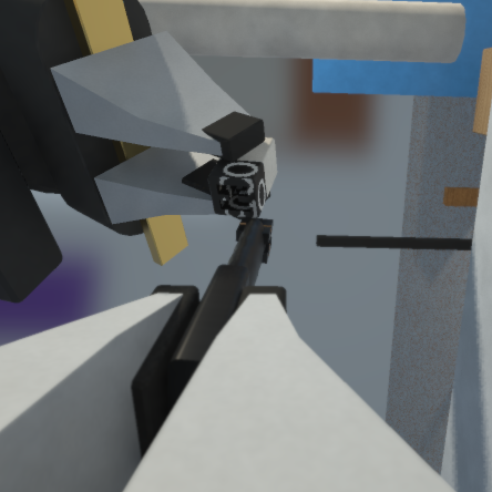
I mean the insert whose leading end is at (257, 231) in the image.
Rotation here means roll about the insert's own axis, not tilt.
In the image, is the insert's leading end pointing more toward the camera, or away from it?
away
